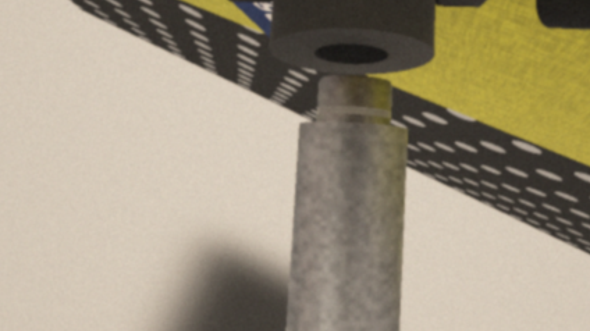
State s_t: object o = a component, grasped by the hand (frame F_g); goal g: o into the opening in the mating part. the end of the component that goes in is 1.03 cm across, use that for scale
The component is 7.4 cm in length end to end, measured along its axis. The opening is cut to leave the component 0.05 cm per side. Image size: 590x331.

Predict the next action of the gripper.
Tilt the component's rear end 4° toward the viewer, pivoting on its tip. Move the component 1 mm to the left and 5 mm away from the viewer. Then slide it straight in.
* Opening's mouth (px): (351, 54)
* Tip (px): (355, 80)
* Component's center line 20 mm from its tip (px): (348, 225)
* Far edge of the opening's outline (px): (351, 64)
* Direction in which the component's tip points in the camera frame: [0.06, -0.99, 0.11]
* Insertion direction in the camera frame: [0.04, -0.98, 0.18]
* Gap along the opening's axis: 5 mm
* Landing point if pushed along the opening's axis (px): (357, 45)
